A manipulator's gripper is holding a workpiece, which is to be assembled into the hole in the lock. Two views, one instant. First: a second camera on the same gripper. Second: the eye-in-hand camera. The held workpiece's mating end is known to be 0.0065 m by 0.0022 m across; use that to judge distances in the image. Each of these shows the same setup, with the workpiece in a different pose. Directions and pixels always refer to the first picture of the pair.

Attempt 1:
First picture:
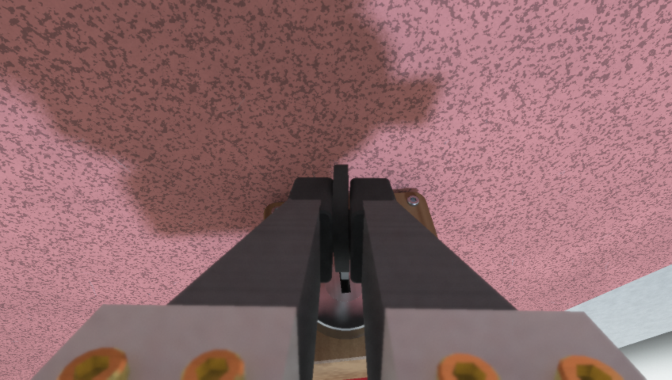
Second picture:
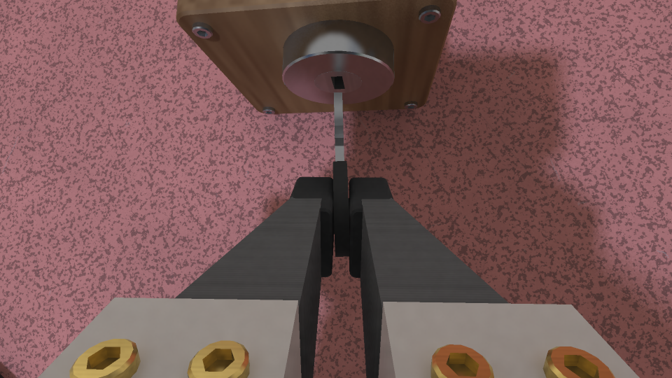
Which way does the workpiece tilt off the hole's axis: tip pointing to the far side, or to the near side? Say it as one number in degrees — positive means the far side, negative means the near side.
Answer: 0.5

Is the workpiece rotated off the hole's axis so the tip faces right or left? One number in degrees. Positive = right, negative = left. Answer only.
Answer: 2.1

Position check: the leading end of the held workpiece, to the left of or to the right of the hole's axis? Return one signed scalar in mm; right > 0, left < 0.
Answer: 0.0

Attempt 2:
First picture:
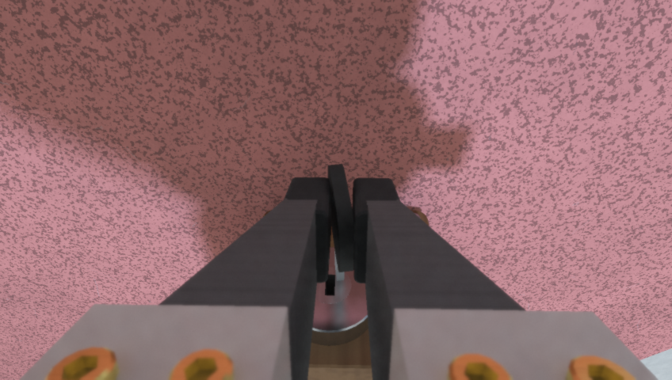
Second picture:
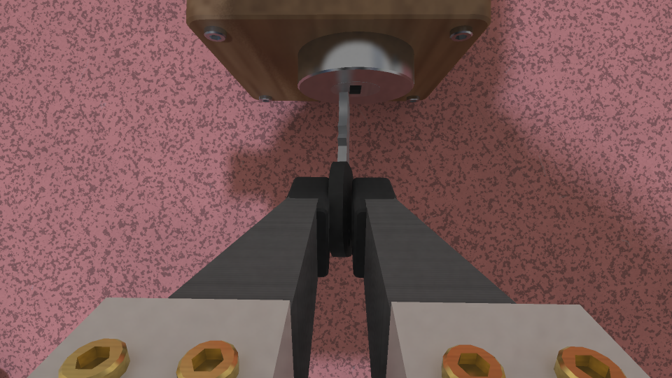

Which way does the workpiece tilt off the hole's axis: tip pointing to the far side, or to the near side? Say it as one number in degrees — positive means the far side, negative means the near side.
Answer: 7.9

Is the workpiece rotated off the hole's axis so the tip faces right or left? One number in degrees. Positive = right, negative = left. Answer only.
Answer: 0.0

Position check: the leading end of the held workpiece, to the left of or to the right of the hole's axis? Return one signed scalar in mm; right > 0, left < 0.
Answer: 2.9

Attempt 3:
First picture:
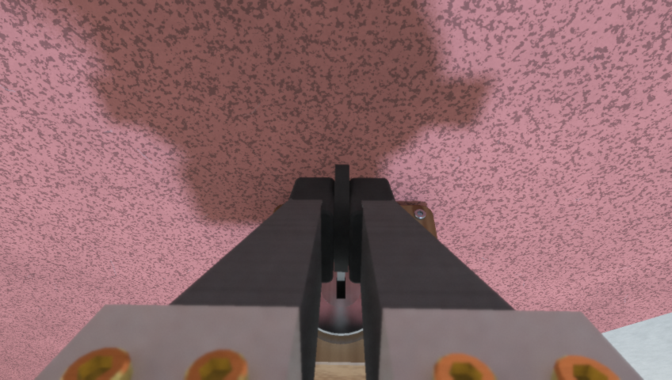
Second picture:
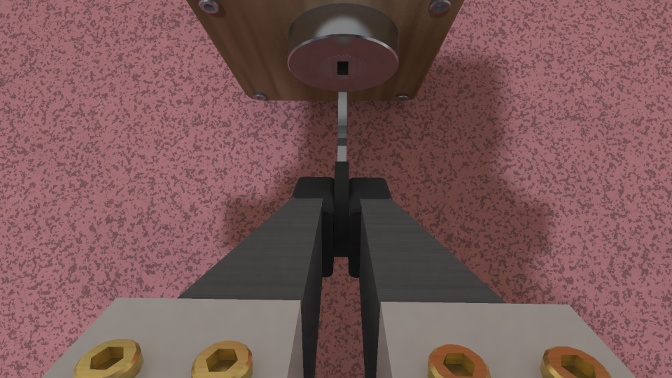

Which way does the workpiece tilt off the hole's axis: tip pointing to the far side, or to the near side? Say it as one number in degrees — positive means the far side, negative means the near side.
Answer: 0.0

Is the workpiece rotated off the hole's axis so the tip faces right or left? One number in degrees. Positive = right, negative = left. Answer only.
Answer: 0.0

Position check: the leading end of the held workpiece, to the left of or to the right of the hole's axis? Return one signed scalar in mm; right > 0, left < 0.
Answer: 0.0

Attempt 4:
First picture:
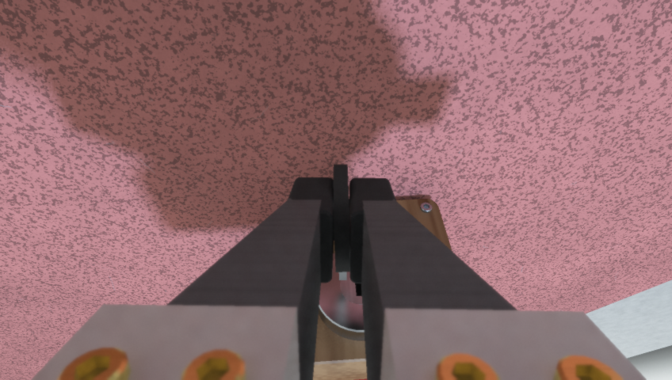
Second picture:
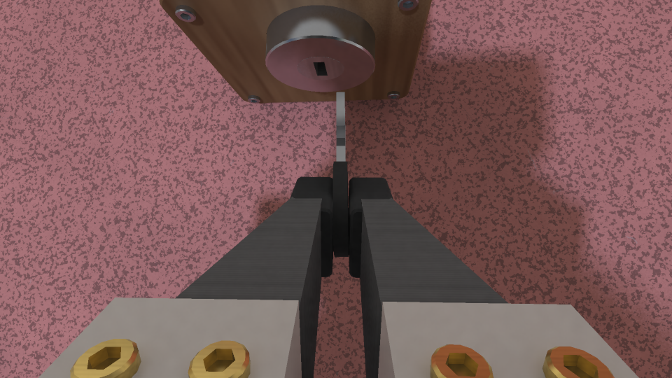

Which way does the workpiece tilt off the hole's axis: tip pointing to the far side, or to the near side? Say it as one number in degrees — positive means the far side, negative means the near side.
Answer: 0.2

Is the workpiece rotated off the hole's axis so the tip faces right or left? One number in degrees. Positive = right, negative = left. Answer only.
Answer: 1.0

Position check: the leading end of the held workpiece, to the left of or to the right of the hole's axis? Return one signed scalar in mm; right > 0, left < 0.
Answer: -5.3

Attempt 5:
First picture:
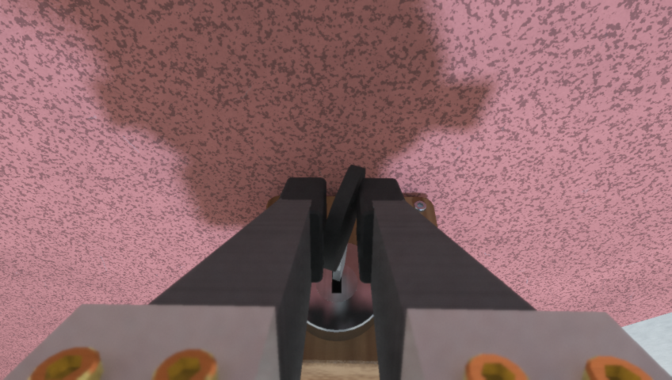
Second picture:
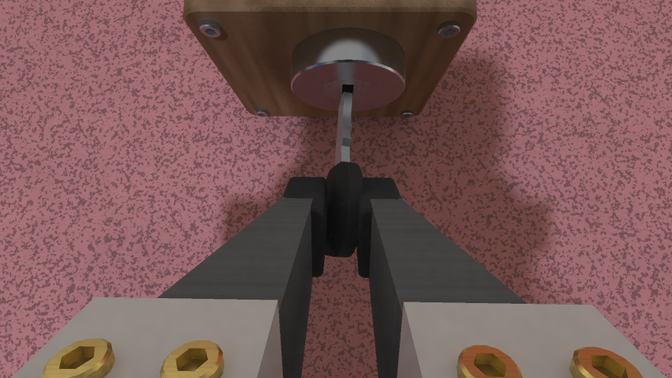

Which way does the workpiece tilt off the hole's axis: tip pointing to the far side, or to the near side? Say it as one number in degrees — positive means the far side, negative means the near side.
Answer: 0.2

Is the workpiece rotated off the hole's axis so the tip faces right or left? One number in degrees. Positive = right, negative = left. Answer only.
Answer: -3.2

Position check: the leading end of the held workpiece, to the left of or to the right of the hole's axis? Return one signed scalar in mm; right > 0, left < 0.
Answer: 0.1

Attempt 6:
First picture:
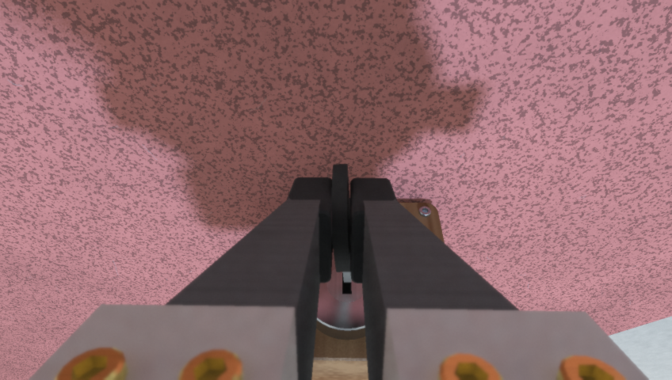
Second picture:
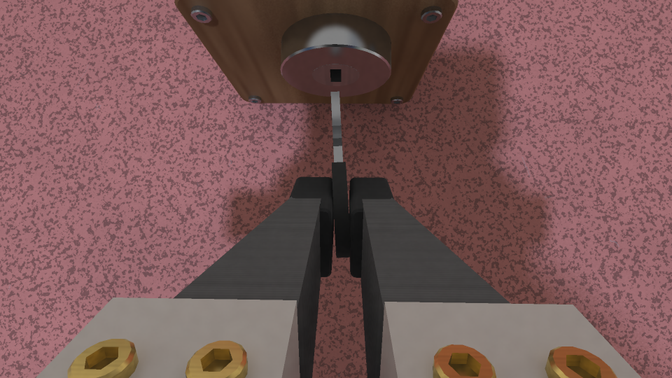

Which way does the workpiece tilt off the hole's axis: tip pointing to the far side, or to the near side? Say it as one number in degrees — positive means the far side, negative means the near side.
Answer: 0.2

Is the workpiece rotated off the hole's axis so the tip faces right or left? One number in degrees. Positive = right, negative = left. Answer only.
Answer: 3.4

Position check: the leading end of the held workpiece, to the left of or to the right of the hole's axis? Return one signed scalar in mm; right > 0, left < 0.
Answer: 0.2
